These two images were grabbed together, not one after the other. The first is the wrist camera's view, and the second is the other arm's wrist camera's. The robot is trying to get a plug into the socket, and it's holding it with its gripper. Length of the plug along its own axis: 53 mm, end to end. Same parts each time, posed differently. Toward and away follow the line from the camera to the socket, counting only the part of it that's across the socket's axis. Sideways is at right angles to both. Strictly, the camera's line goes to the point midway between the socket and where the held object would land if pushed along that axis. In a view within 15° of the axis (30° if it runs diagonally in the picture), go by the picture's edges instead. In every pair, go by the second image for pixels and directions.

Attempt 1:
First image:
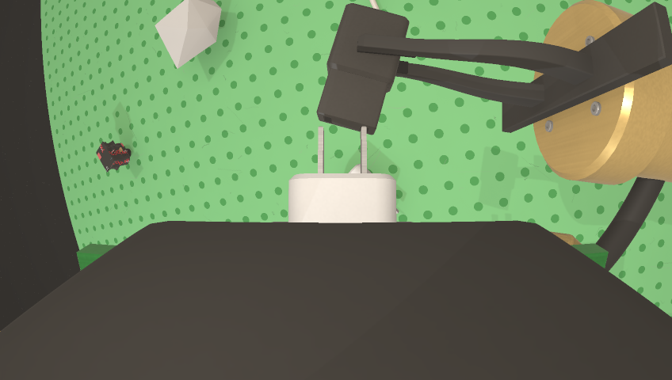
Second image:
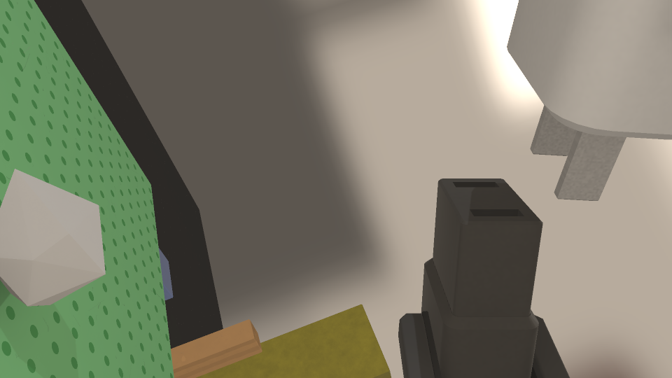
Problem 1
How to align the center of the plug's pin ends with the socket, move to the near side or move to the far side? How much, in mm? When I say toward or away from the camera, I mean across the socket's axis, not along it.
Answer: 4 mm to the near side
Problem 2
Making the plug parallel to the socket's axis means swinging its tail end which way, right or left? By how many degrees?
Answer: 9 deg left
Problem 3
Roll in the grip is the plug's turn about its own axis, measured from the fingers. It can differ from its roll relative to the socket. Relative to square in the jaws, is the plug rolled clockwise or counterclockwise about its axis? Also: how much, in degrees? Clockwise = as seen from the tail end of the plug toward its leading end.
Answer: 0 deg
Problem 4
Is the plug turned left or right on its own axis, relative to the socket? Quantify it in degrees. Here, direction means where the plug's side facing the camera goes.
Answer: 0 deg
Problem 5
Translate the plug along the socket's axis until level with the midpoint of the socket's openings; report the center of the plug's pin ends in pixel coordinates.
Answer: [557, 197]

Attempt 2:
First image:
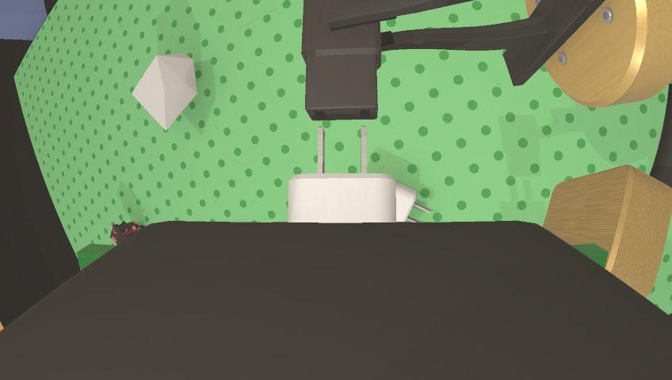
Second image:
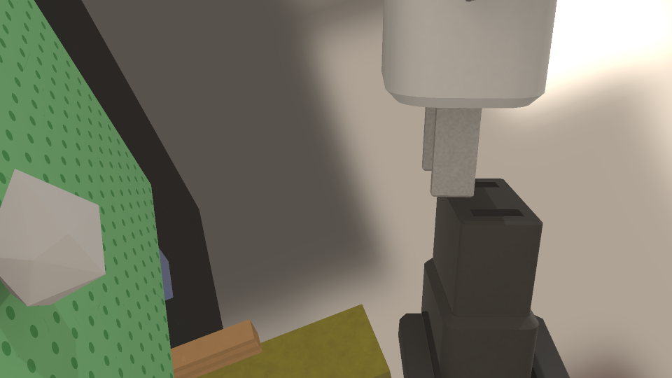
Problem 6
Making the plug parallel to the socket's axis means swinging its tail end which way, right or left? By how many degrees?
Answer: 0 deg
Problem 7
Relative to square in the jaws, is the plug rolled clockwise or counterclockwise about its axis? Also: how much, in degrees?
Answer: 2 deg counterclockwise
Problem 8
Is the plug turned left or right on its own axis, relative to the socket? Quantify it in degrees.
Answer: 3 deg left
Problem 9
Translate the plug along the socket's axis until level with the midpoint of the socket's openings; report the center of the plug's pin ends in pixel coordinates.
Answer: [444, 196]

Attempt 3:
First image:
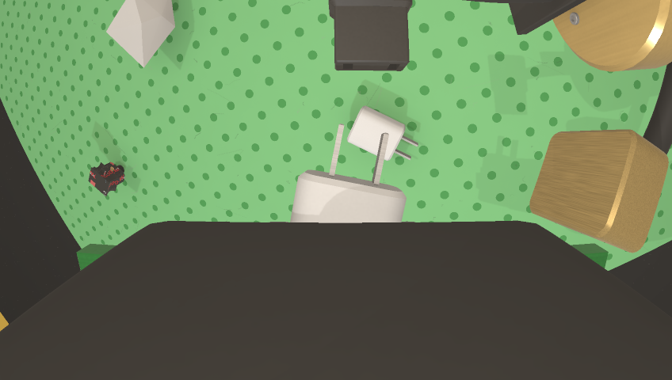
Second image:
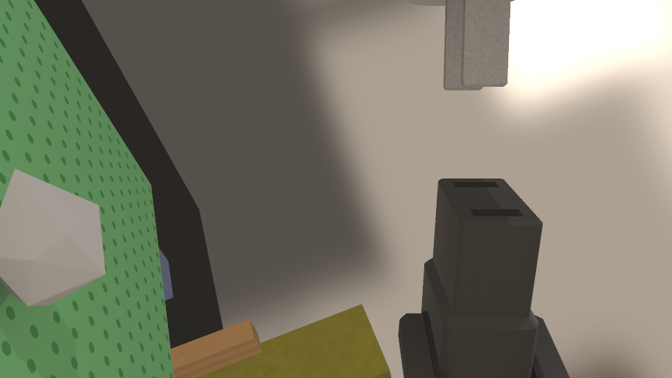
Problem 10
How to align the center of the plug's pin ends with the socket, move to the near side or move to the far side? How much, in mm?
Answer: 1 mm to the near side
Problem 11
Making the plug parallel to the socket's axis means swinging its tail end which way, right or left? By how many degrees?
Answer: 3 deg right
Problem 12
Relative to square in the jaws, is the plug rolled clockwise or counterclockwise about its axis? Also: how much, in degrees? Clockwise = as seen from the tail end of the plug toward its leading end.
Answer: 0 deg
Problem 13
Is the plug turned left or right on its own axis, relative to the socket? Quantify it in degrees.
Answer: 0 deg
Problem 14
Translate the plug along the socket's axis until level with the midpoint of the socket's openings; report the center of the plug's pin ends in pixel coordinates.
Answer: [463, 193]

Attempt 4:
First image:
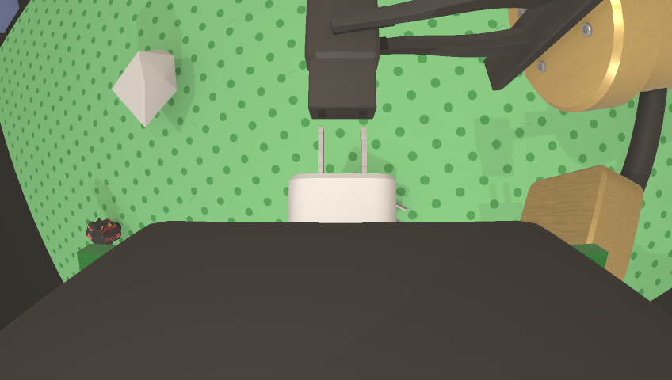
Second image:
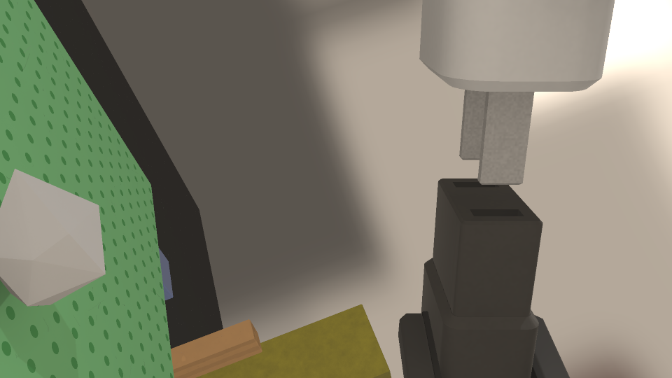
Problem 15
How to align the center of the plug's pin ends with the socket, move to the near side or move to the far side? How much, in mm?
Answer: 0 mm
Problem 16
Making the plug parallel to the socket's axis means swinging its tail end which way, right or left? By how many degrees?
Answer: 0 deg
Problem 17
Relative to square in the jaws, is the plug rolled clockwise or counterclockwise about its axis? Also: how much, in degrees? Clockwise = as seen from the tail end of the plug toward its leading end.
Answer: 0 deg
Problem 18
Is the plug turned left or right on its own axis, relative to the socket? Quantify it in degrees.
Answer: 0 deg
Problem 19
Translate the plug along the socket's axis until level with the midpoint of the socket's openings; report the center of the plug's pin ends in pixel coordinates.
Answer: [485, 197]

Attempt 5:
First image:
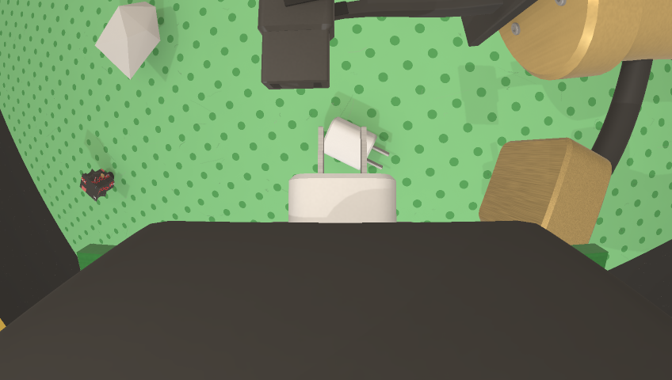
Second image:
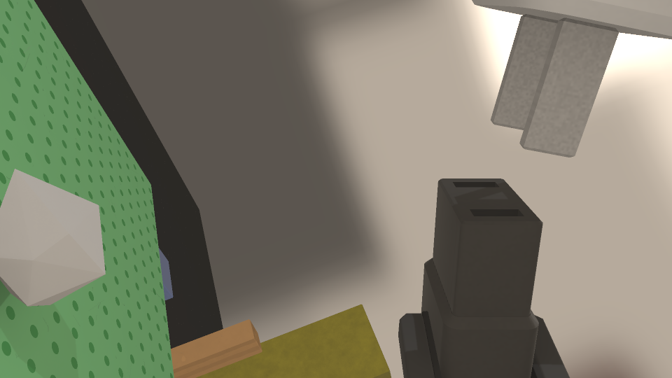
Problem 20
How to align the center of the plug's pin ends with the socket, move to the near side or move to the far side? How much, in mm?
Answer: 13 mm to the far side
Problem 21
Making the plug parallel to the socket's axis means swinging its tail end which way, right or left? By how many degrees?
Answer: 10 deg left
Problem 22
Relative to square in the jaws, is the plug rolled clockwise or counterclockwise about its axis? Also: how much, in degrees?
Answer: 0 deg
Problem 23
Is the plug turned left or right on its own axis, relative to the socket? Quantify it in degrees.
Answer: 0 deg
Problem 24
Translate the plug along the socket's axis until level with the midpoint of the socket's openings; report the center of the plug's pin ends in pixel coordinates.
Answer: [515, 233]
